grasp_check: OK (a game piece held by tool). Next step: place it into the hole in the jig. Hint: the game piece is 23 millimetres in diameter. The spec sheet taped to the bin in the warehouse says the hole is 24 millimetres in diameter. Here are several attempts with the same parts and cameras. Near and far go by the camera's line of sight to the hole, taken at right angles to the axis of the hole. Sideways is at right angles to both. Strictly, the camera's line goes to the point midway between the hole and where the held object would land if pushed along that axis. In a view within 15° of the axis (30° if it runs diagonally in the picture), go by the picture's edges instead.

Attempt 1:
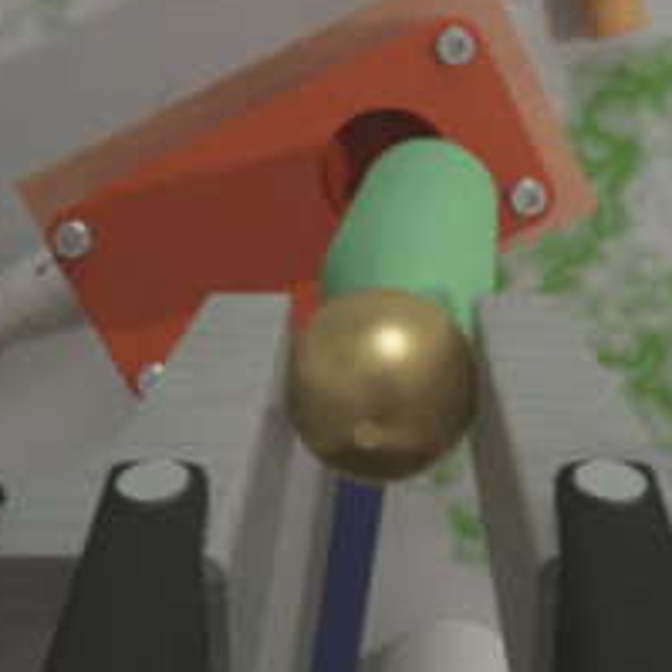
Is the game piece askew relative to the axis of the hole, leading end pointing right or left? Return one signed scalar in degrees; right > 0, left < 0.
8.2
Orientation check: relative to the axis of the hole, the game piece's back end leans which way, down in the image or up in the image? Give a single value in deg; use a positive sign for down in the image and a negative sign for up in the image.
7.6
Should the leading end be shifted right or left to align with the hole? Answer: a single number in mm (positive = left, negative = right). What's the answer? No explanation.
7
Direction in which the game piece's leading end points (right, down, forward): [0.13, -0.29, 0.95]
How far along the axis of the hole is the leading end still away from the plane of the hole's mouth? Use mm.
Can't tell exactly from nearly end-on: about 0 to 18 mm. A look from the side would settle it.

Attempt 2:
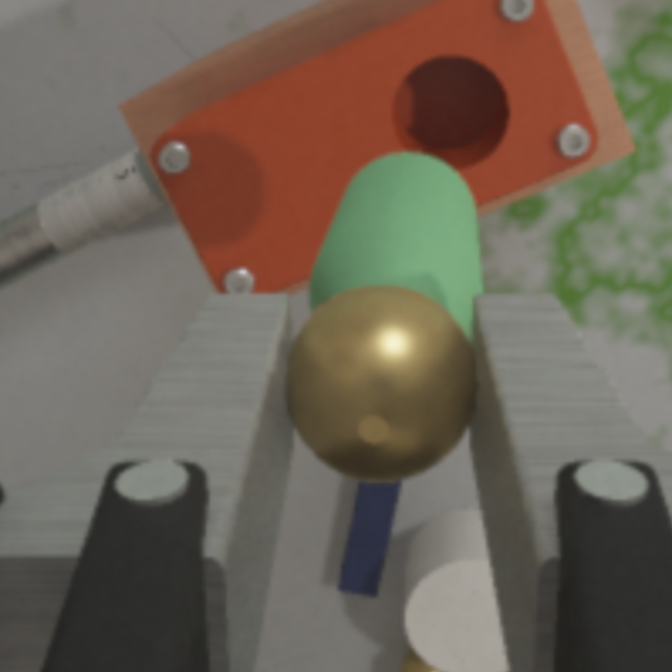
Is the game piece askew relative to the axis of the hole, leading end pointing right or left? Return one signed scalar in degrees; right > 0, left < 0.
2.4
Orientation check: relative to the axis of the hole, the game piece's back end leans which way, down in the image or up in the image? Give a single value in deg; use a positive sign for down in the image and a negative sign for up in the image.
-0.1
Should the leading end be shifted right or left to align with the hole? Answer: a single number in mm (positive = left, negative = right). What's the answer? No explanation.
-8
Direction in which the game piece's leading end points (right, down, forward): [0.07, -0.25, 0.96]
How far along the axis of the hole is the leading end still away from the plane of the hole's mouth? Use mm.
Can't tell exactly from nearly end-on: about 24 to 44 mm. A look from the side would settle it.

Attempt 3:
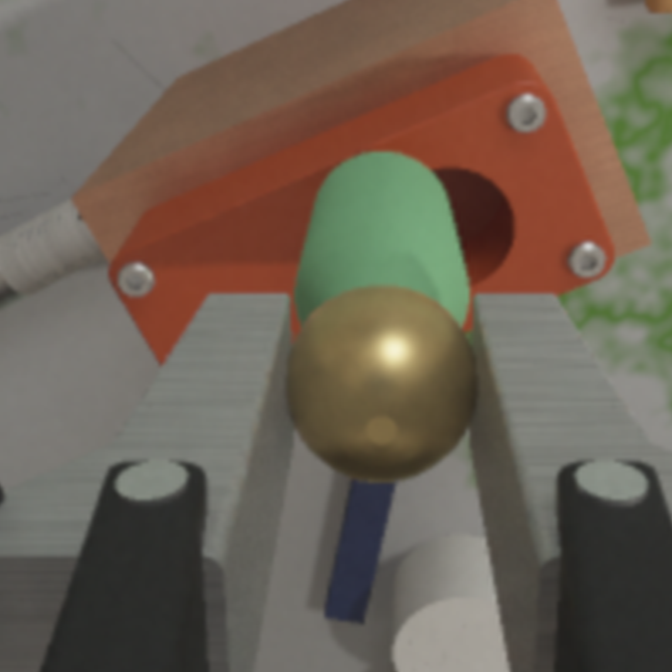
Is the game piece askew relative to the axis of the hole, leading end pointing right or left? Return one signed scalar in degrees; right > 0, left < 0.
-0.8
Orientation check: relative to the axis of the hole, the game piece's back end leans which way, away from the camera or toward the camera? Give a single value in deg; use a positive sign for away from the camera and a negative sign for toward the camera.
-5.3
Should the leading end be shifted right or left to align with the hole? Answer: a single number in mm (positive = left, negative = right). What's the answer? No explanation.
-11
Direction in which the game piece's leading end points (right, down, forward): [0.00, -0.26, 0.97]
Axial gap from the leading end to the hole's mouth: 9 mm

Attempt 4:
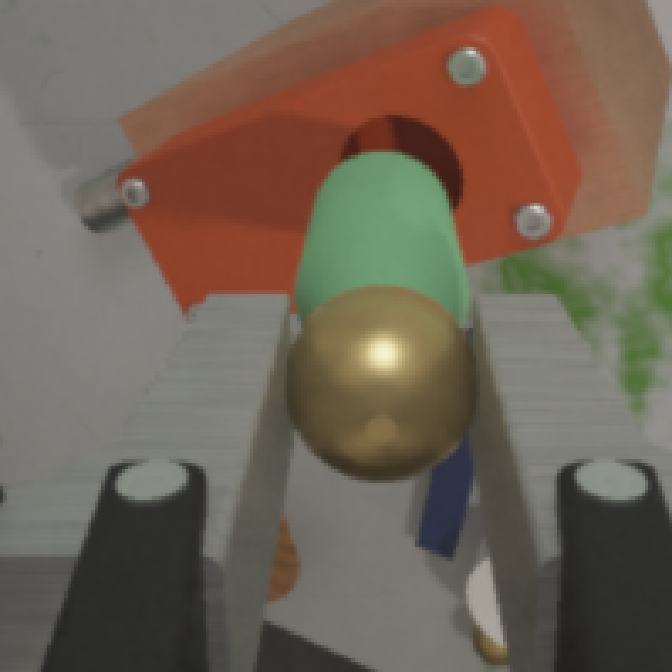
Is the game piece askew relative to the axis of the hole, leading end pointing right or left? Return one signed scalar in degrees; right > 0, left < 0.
-18.4
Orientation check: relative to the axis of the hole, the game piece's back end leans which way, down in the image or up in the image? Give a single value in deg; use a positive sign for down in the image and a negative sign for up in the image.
-8.6
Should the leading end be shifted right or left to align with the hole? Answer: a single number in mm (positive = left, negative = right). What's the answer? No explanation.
2
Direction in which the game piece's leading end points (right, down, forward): [0.00, -0.26, 0.97]
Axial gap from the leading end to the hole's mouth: 17 mm

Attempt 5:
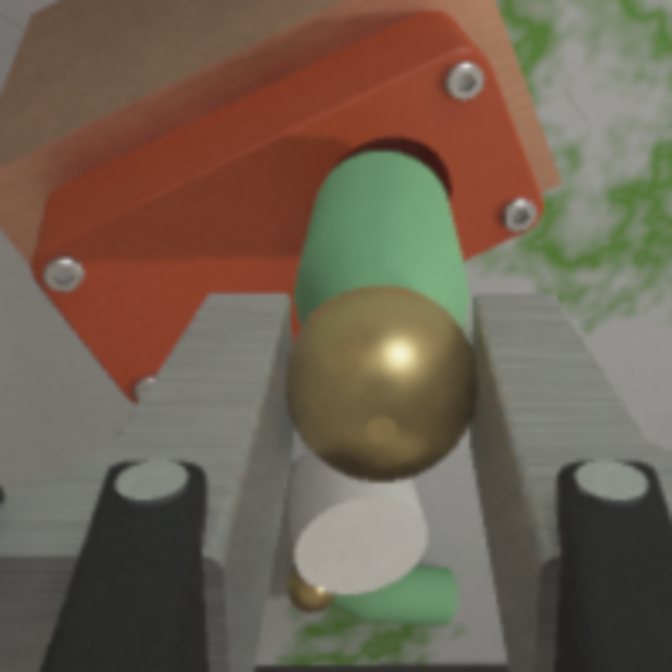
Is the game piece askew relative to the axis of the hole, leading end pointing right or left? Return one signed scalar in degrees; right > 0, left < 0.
6.1
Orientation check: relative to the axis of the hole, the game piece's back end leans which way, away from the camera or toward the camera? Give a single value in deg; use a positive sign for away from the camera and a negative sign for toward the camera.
-16.6
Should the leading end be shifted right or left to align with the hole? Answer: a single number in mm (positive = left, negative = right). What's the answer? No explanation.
-2
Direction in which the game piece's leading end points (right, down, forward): [0.00, -0.26, 0.97]
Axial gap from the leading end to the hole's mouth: 10 mm

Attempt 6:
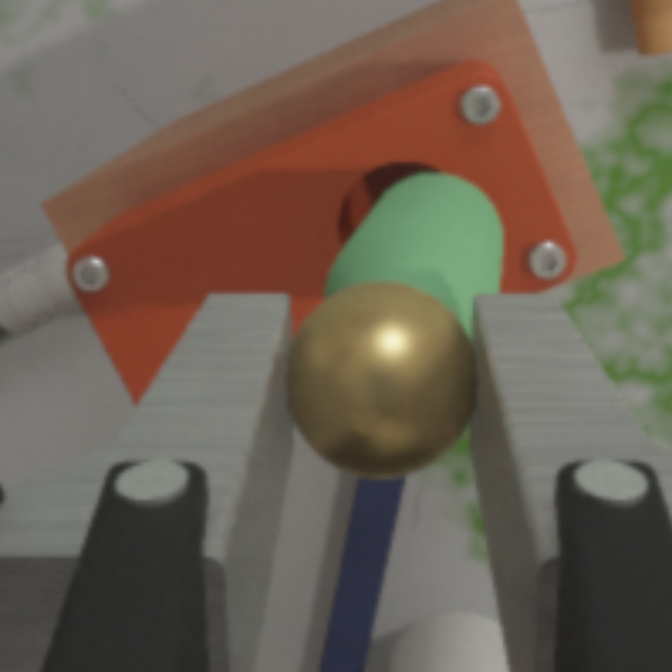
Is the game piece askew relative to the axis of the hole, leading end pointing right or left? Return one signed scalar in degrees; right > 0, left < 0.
5.5
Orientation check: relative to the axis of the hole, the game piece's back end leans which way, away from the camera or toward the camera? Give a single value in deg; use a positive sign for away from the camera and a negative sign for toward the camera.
-2.2
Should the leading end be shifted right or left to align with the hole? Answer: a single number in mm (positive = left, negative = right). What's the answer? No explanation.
5
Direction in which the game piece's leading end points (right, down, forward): [0.15, -0.19, 0.97]
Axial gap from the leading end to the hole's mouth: 8 mm

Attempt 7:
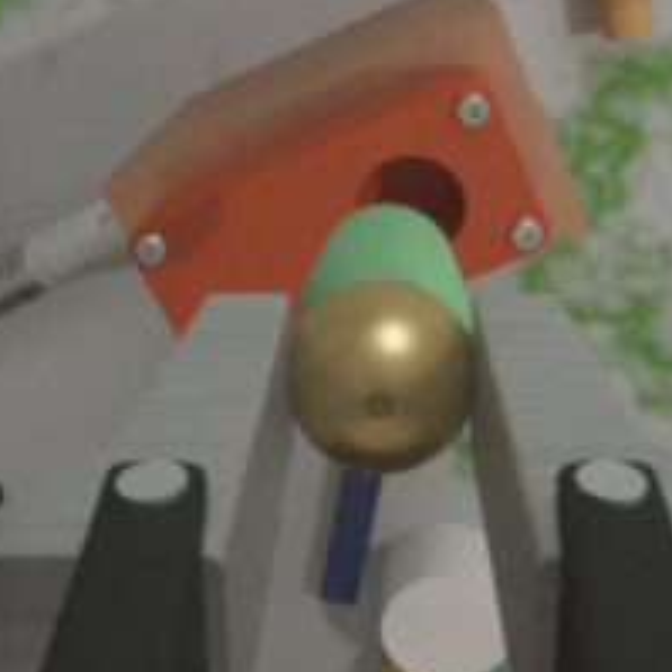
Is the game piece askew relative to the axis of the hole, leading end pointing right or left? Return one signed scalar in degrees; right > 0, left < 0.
-0.3
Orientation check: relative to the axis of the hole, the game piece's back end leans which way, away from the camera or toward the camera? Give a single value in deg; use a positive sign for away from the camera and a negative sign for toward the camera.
-12.3
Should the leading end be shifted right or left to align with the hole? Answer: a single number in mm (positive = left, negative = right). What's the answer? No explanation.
-5
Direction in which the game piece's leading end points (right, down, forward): [0.02, -0.09, 1.00]
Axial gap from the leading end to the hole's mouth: 44 mm

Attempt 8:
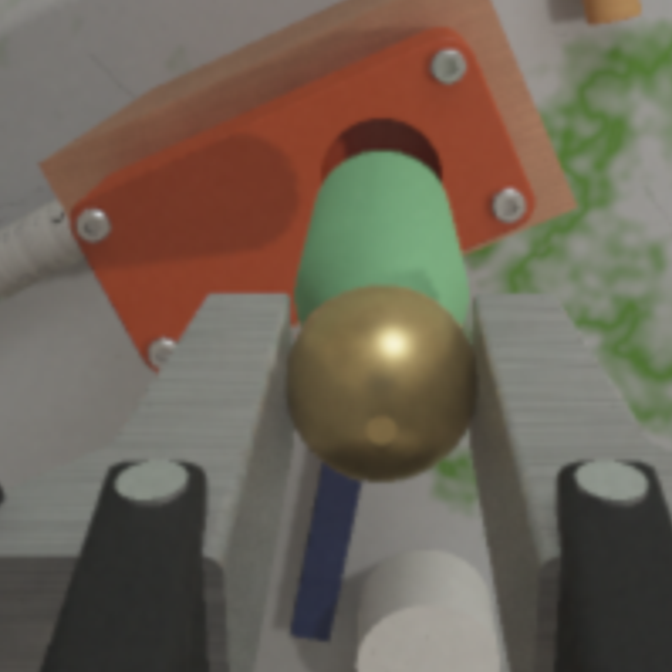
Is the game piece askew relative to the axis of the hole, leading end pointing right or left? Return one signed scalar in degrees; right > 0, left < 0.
0.0
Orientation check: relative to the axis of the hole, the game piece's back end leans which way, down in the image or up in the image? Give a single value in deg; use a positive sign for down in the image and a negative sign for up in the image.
0.0
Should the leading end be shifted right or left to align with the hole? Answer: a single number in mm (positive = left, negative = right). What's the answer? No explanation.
0
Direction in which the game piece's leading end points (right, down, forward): [0.00, -0.26, 0.97]
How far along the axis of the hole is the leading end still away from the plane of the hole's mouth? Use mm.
Can't tell exactly from nearly end-on: about 13 to 33 mm. A look from the side would settle it.
